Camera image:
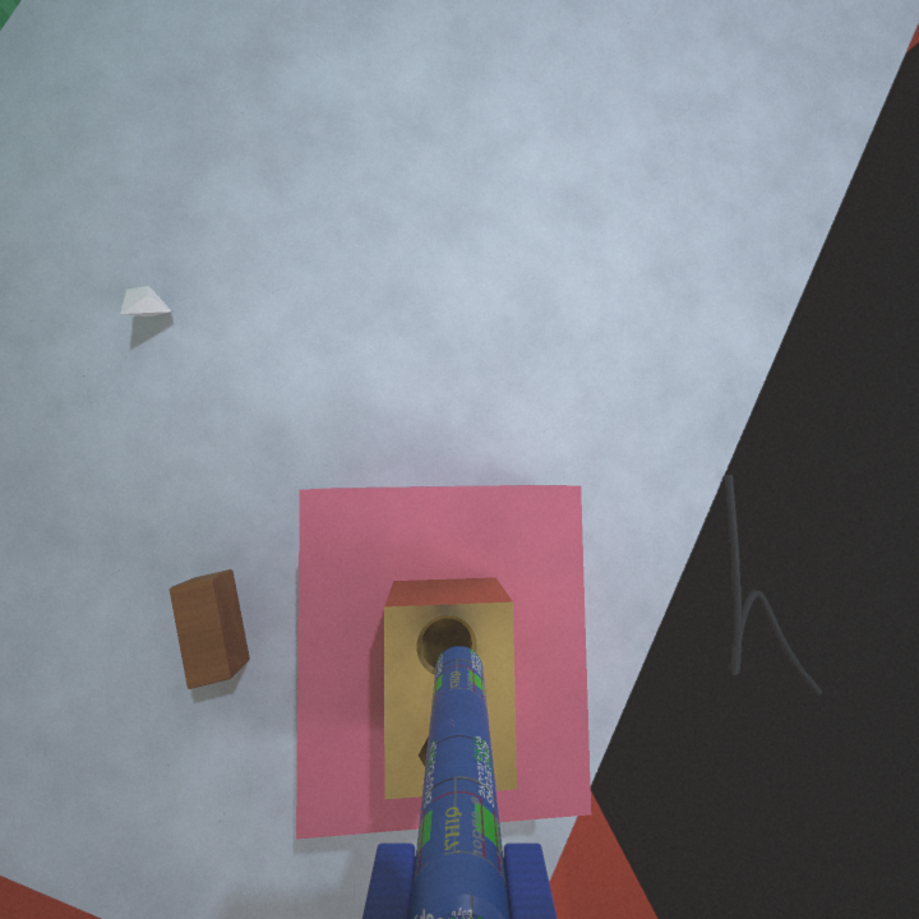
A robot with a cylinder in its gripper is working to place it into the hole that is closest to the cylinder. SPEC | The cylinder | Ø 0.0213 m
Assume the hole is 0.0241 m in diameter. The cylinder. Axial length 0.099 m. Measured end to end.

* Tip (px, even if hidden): (459, 667)
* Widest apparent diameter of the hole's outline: 53 px
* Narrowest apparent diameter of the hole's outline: 51 px
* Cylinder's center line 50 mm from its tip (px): (459, 756)
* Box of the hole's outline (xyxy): [421, 619, 472, 672]
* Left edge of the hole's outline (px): (421, 650)
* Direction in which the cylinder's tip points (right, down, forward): [0.00, -0.04, 1.00]
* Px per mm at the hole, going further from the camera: 2.2
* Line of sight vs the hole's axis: 23 degrees
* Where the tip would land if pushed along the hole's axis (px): (458, 661)
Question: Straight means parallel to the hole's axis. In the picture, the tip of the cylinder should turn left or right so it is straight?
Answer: left
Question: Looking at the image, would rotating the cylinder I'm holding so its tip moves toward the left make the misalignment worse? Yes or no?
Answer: No
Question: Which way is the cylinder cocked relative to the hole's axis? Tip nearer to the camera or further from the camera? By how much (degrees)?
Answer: Nearer, 5 degrees
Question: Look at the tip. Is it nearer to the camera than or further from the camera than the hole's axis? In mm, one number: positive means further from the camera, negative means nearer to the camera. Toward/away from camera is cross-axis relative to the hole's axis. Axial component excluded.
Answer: 8
